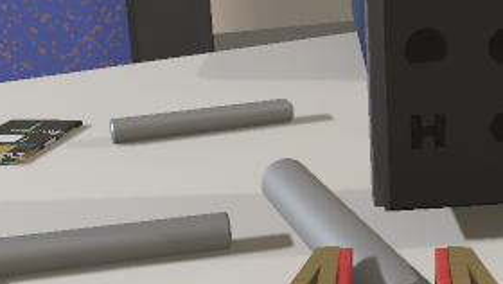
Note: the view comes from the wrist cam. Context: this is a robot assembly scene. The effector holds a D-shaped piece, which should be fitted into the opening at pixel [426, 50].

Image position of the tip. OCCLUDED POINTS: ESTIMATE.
(284, 181)
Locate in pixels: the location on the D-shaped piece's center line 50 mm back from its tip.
(370, 271)
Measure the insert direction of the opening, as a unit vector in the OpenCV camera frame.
[-0.10, -0.27, 0.96]
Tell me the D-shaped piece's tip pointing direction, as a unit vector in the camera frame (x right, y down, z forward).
[-0.39, -0.24, 0.89]
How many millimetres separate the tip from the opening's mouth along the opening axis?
Hard to tell from nearly end-on: about 13 to 35 mm. A side view would settle it.
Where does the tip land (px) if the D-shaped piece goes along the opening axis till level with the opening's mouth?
(286, 145)
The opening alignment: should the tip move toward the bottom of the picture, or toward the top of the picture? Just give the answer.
Up
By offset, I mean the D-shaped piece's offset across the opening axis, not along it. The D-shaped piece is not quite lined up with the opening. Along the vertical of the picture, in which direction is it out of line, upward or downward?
Downward
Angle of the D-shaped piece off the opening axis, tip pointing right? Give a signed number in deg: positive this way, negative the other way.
-17
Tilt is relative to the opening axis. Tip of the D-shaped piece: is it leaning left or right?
Left.
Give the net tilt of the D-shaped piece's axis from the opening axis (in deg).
17°
